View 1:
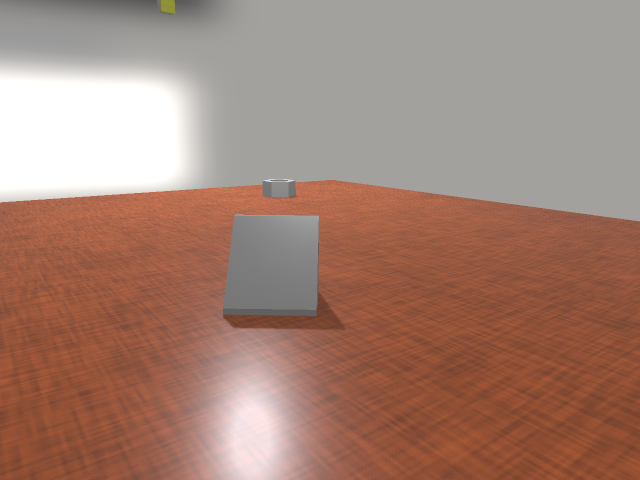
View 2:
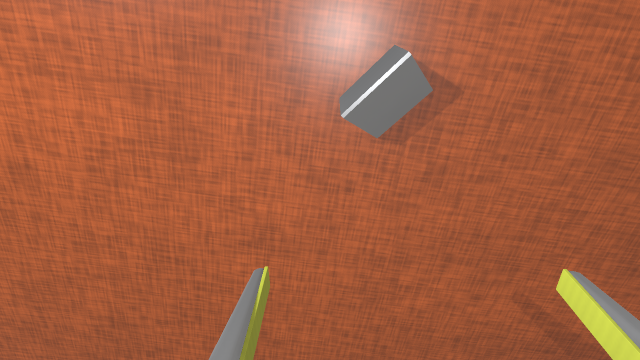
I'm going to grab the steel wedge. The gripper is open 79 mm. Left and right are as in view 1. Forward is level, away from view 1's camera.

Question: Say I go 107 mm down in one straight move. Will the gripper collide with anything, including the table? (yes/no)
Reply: no
